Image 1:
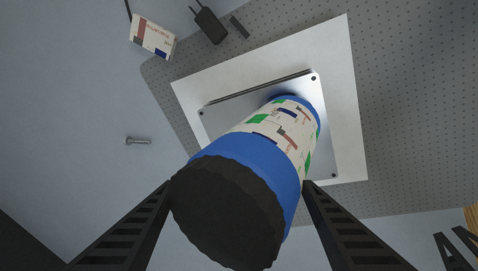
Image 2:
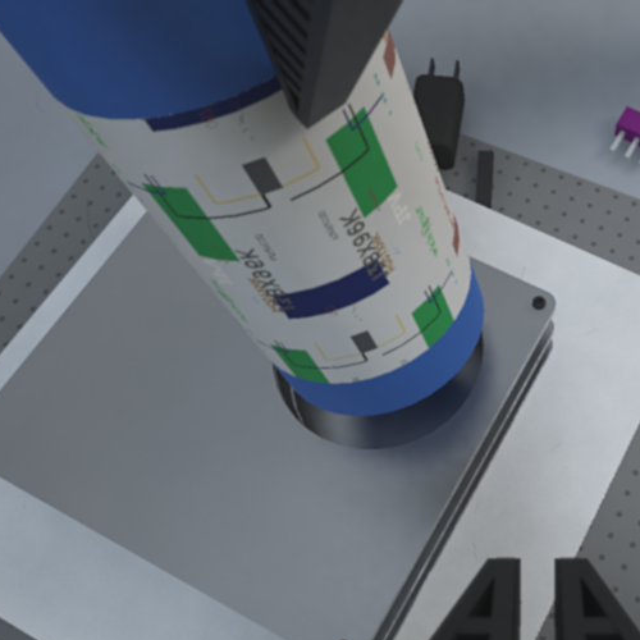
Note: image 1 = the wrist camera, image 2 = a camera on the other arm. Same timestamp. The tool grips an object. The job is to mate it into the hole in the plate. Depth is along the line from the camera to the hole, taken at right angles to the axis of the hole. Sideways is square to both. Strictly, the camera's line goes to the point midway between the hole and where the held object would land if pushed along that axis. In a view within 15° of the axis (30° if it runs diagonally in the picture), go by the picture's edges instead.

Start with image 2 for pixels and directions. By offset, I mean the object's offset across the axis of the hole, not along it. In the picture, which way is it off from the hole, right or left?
right
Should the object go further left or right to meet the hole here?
left
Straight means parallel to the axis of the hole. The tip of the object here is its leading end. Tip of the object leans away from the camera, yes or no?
No
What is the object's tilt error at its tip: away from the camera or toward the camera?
The tip is off by 15° toward the camera.
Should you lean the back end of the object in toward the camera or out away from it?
toward
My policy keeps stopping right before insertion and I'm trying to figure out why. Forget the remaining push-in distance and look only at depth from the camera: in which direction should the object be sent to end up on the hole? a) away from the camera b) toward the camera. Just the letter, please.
a
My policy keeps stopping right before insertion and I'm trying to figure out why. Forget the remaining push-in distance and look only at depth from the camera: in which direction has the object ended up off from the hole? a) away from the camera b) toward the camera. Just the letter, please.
b
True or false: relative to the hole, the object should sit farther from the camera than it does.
True
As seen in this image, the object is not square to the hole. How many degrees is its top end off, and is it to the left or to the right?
4 degrees, to the left
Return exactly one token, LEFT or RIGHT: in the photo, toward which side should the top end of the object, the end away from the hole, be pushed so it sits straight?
RIGHT
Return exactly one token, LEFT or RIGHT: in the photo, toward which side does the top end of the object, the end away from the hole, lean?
LEFT
